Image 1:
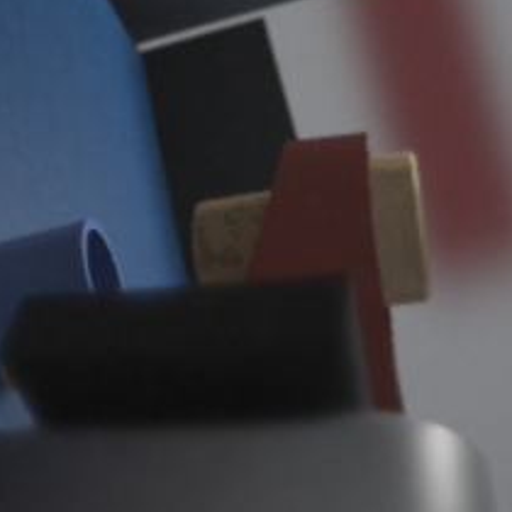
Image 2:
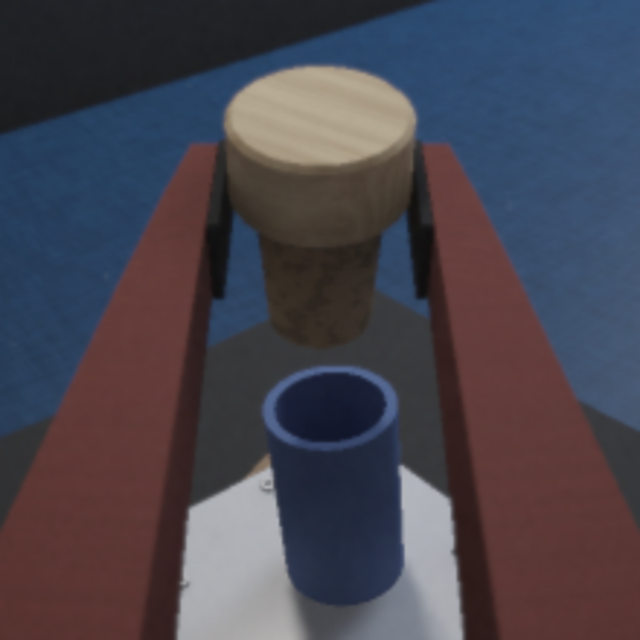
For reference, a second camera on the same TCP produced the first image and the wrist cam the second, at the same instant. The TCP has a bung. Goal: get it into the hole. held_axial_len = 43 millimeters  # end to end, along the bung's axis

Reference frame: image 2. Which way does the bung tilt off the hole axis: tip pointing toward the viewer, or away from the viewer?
away
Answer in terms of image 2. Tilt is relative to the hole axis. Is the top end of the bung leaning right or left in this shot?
Right.
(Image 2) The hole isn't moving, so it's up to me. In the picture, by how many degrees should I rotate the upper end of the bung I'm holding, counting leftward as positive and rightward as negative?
4°
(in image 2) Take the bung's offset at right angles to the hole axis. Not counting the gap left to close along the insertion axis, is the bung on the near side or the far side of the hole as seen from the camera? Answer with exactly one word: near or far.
far
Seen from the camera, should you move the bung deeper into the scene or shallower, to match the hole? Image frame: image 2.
Shallower
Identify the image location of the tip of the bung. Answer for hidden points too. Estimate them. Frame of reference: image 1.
(205,248)
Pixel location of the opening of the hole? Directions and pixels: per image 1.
(106,279)
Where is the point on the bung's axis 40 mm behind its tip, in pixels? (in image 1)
(409,227)
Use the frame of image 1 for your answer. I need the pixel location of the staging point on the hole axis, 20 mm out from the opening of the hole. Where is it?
(201,255)
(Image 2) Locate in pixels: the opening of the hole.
(330,405)
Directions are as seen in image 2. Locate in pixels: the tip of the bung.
(320,311)
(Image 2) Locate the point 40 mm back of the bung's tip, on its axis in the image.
(320,126)
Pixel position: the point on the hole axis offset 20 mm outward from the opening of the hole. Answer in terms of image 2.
(322,320)
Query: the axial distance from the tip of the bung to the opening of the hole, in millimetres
20.9 mm
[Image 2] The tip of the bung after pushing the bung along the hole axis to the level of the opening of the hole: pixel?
(328,401)
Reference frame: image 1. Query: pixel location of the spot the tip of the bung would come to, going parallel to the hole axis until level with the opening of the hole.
(106,274)
